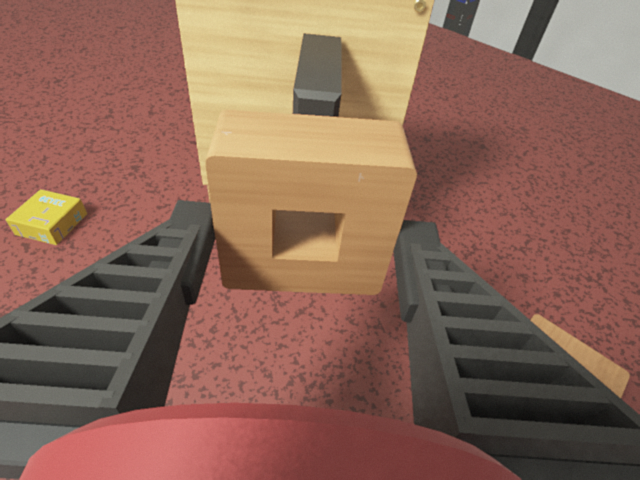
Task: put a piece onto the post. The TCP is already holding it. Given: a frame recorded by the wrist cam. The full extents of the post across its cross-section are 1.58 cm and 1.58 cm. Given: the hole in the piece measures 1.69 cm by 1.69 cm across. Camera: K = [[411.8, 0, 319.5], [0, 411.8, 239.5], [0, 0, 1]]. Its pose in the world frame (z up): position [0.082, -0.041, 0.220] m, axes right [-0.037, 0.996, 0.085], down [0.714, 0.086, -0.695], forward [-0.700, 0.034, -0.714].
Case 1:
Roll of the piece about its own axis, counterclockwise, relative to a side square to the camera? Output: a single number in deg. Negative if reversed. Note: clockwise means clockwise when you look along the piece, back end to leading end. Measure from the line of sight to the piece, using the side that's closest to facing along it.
-3.1

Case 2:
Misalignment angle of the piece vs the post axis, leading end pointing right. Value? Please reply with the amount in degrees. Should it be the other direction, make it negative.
-3.0

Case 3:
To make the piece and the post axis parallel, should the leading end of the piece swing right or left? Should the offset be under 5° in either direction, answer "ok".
ok

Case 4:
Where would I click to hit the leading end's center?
(307, 188)

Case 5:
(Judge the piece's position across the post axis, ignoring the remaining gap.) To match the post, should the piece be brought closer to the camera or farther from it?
Closer

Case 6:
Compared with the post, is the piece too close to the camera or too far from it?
Too far

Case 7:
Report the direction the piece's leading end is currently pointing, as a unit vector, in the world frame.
[-1.00, -0.05, 0.00]

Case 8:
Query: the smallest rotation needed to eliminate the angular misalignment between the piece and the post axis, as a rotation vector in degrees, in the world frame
[0, 0, -3]

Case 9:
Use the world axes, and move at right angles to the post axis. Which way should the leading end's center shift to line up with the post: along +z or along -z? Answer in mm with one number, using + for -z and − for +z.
-1.7

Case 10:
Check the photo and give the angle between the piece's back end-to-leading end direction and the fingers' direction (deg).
3.0°

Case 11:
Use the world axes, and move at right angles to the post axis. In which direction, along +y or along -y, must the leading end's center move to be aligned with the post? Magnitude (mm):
+y, 0.4 mm

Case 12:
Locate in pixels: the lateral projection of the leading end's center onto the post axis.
(309, 183)

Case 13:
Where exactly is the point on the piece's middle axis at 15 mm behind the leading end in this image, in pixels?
(307, 225)

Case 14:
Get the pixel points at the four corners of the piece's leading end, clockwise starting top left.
(218, 108), (404, 121), (372, 246), (231, 240)

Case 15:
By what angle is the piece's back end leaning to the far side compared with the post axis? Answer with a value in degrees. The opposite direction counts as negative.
0.0

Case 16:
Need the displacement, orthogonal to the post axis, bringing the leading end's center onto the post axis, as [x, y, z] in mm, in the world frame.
[0.0, 0.4, 1.7]

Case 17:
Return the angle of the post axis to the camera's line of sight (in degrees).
29.0°

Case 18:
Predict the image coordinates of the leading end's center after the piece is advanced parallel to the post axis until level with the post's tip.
(313, 120)

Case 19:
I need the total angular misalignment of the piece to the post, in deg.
3.0°
